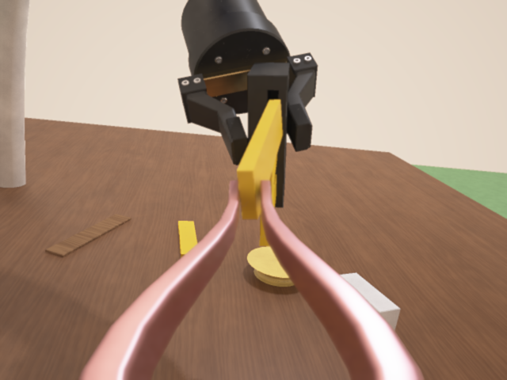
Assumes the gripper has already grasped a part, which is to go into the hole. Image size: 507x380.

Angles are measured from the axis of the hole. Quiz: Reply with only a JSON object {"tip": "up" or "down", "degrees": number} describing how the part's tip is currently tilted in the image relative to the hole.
{"tip": "up", "degrees": 3}
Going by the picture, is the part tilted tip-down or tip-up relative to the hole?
tip-up
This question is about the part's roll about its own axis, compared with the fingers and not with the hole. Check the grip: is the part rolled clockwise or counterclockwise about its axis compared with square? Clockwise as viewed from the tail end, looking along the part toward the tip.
Counterclockwise
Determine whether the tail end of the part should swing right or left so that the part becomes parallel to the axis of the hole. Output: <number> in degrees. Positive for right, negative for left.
4
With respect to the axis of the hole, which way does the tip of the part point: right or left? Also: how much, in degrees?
Right, 4°
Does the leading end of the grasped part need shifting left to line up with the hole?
Yes
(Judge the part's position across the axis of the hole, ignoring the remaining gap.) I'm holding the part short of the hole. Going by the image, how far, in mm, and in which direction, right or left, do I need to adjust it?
3.1 mm, left
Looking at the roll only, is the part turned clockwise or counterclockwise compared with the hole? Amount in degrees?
Counterclockwise, 5°
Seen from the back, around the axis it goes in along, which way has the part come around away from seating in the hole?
Counterclockwise
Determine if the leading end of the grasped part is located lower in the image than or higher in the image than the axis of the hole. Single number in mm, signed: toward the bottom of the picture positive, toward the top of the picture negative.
-0.3
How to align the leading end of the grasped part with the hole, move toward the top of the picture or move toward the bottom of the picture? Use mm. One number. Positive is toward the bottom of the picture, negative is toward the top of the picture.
0.3
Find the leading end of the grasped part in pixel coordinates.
[276, 117]
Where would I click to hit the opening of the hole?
[272, 107]
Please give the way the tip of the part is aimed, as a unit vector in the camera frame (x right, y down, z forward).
[0.16, -0.45, 0.88]
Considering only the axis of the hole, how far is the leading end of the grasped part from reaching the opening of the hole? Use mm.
Can't tell exactly when looking along the axis: probably 19 to 46 mm. A look from the side would help.
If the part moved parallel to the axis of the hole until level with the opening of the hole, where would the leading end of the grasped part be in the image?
[278, 106]
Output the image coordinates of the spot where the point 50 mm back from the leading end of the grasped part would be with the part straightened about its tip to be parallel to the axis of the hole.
[270, 147]
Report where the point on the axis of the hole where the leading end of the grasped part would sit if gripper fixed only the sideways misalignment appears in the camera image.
[270, 117]
